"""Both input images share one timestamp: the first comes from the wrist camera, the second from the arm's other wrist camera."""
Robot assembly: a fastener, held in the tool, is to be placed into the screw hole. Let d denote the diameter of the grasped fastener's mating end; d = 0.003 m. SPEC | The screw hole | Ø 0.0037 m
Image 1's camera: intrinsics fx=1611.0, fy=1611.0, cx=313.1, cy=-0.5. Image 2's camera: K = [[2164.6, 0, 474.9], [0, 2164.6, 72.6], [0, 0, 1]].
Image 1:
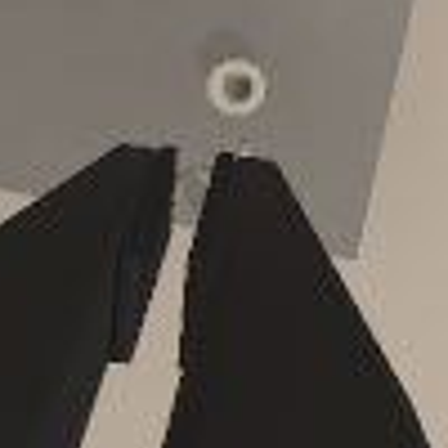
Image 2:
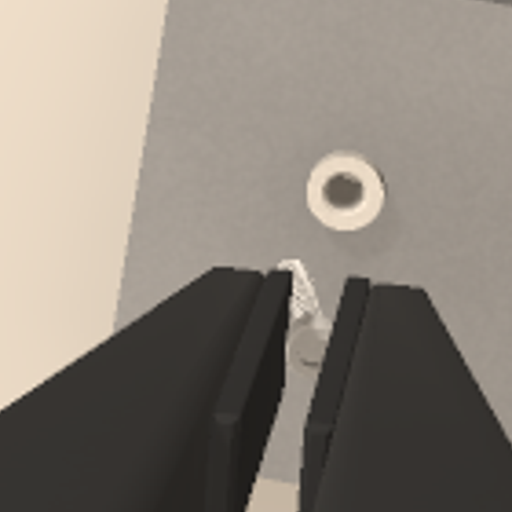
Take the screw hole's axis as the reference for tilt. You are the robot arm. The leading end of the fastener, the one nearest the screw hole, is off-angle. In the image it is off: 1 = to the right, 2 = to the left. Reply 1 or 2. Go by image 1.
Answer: 1
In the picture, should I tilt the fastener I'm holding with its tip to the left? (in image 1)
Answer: Yes
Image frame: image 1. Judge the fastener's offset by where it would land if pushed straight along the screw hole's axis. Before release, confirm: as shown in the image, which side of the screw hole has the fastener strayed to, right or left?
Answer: Right
